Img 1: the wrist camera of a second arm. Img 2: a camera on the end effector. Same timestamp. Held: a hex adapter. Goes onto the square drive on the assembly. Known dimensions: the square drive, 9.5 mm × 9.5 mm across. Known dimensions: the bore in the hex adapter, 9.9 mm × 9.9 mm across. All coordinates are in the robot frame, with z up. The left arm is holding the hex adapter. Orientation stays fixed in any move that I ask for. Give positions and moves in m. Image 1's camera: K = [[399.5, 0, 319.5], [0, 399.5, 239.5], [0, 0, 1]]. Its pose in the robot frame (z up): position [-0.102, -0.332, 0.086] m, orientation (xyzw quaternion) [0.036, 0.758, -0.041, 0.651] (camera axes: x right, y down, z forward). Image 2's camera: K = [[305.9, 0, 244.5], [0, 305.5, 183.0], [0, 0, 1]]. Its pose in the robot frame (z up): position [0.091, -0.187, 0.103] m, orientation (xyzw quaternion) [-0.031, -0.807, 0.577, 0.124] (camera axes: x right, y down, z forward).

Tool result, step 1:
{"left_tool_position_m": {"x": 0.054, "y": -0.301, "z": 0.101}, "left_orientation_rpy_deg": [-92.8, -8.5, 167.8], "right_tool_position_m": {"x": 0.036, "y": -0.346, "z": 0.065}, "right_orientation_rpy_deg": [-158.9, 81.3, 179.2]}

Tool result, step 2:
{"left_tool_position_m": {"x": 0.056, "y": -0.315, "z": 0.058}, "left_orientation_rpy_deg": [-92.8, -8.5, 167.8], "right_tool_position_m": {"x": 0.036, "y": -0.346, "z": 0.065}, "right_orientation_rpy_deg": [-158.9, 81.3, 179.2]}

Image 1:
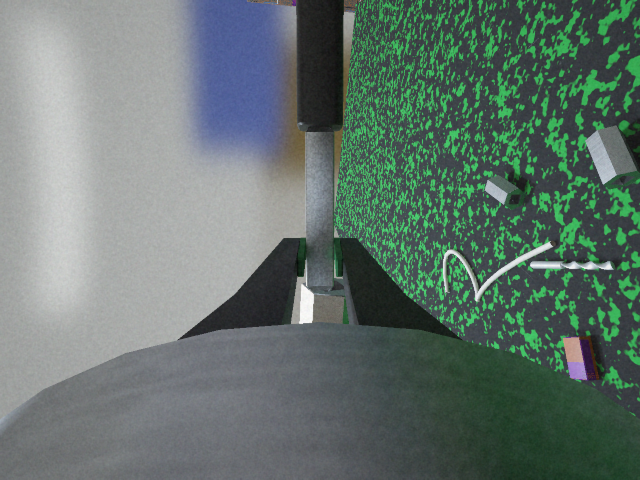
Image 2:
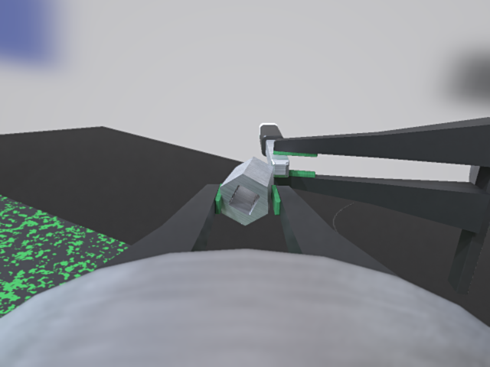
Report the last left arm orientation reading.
[-92.8, -8.5, 167.8]
